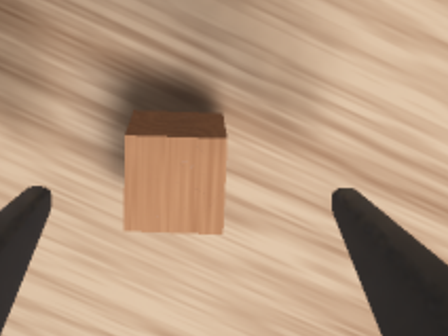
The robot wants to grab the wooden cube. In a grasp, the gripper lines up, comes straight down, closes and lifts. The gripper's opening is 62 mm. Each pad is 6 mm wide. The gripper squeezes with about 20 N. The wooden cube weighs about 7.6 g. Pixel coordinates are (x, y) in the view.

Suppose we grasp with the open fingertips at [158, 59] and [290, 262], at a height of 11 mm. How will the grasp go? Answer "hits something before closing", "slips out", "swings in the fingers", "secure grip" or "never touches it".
slips out
